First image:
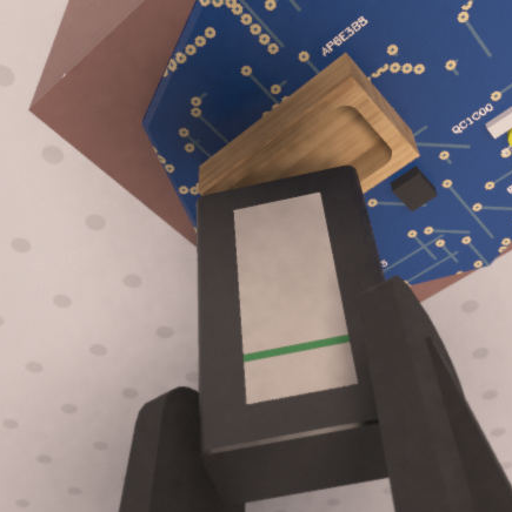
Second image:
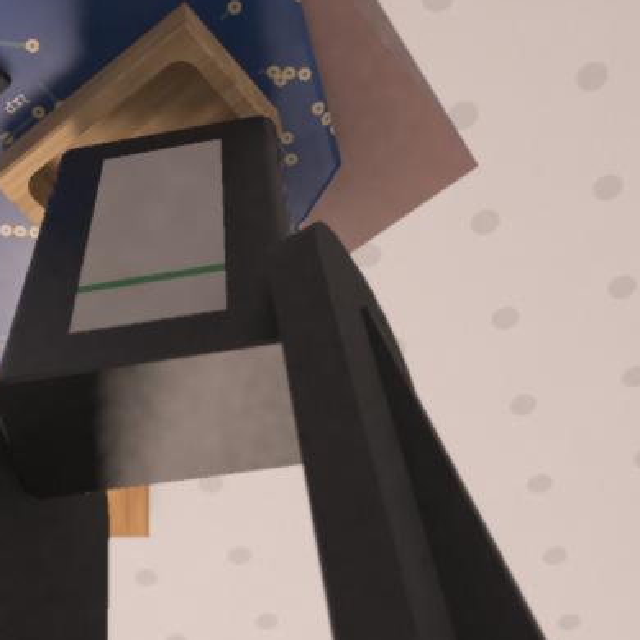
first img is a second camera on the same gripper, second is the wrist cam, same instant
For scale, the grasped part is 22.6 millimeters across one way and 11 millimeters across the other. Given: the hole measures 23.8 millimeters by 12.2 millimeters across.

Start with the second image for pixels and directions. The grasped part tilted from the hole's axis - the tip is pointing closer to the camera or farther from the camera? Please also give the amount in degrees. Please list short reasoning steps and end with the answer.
If it were straight, the grasped part would be seen about 26° from end-on
It's seen about 24° from end-on
Its tail end leans 26 - 24 = 2° closer to the camera, so its tip points farther from the camera
Answer: 2 degrees farther

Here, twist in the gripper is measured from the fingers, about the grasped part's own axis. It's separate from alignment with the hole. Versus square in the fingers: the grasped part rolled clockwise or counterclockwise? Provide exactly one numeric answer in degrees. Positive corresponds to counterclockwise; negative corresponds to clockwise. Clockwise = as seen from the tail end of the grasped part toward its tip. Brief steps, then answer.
Across its tip, its midline runs from [69, 197] to [281, 160]
Square in the fingers, that would run from [84, 229] to [268, 125]
So it's rolled about 21° clockwise
Answer: -21

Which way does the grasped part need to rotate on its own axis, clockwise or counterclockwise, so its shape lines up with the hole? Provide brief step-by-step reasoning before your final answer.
Across its tip, its midline runs from [69, 197] to [281, 160]
Matched to the hole, that would run from [93, 240] to [259, 114]
So it's rolled about 29° clockwise
Answer: counterclockwise

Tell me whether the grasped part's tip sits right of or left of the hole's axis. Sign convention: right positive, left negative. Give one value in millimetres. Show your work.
Tip at [173, 179], hole at [135, 159]
Gap along the axis ≈ 6.8 mm
Pushed straight in, it lands at [173, 152]
Its miss has a component of 37.8 px right
Scale that way ≈ 9.08 px/mm
Offset = 37.8 / 9.08 = 4.2 mm
Answer: 4.2

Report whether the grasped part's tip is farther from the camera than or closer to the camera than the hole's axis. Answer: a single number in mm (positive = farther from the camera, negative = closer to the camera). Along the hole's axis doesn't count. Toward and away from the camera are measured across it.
-0.9

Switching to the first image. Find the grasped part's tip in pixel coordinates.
[281, 209]

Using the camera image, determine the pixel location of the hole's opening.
[307, 176]

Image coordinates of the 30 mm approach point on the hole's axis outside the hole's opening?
[325, 320]

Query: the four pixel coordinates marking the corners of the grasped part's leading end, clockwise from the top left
[193, 195], [355, 161], [365, 222], [213, 253]

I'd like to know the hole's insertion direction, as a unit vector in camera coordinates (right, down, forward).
[-0.04, -0.69, 0.72]

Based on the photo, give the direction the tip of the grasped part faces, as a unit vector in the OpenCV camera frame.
[-0.08, -0.71, 0.70]

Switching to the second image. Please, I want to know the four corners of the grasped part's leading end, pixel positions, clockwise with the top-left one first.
[56, 150], [273, 111], [289, 208], [81, 242]

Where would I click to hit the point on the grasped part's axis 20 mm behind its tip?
[168, 272]

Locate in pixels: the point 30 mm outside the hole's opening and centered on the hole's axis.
[129, 305]

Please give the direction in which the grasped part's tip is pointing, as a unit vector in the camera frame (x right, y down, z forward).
[0.05, -0.48, 0.88]

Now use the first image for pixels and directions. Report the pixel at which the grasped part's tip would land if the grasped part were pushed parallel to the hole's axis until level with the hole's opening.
[279, 181]
